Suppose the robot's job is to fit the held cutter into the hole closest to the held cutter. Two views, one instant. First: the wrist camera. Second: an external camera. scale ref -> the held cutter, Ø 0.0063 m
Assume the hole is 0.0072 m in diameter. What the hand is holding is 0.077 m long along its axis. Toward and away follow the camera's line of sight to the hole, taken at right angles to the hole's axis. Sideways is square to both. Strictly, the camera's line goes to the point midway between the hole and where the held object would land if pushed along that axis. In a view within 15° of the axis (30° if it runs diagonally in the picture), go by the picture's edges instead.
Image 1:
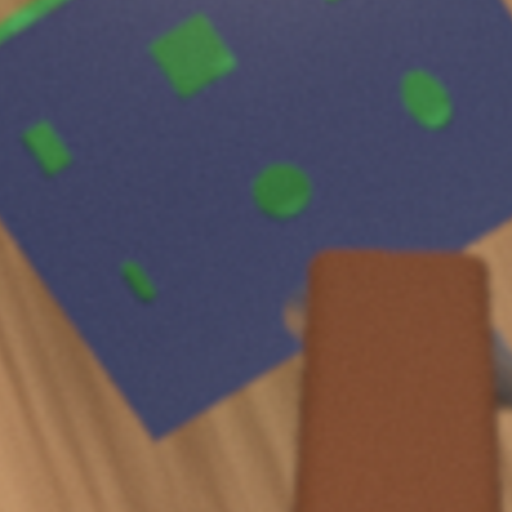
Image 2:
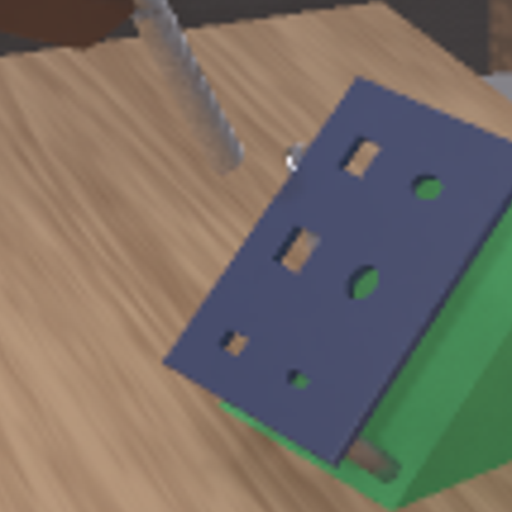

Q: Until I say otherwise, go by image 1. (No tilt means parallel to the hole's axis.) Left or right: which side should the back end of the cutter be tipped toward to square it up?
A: Left

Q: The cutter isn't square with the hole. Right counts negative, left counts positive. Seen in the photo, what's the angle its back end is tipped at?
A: -16°

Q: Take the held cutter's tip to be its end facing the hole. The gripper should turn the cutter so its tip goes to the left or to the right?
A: So the tip goes to the right.

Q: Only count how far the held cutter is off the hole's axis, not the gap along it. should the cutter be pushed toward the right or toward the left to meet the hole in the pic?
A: toward the left

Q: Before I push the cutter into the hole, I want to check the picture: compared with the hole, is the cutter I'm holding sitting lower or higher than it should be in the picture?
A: lower

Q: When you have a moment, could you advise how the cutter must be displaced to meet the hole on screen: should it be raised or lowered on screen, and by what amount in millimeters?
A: Raised, 1 mm

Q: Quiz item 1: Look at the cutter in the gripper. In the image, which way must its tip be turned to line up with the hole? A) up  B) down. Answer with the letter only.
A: A

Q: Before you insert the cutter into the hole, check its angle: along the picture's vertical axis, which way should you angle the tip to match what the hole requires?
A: Up

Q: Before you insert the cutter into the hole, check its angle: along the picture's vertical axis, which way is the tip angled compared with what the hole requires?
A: Down
